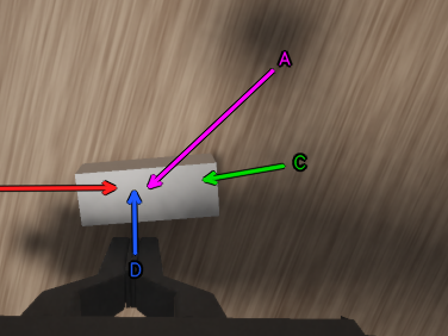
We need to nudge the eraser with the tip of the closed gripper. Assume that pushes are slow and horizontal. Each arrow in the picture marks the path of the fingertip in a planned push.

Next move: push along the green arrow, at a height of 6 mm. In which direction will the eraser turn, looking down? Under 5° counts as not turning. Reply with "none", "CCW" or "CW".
none
